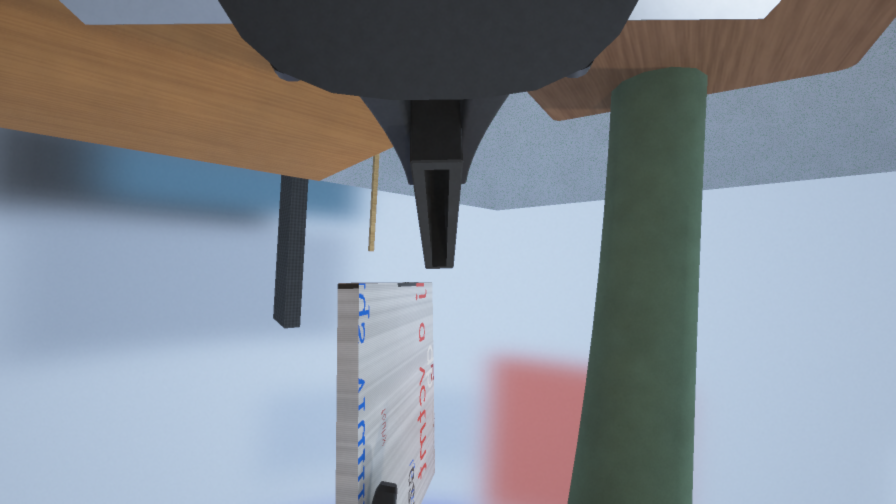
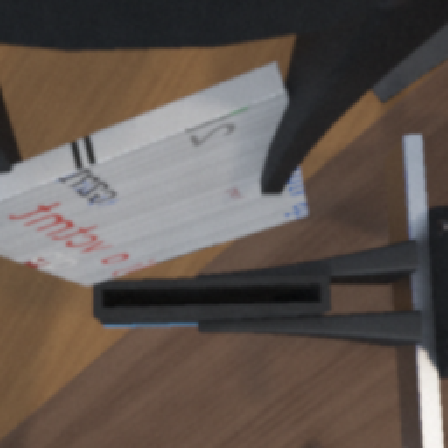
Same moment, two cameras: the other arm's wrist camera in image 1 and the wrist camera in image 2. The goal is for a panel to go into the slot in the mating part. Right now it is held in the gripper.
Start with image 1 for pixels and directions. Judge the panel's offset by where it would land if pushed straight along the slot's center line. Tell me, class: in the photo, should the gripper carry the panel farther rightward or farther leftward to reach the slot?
It should carry it farther rightward.
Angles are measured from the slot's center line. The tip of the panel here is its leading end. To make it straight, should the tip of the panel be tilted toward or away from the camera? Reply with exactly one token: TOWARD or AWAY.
AWAY
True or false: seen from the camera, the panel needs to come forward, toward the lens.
True
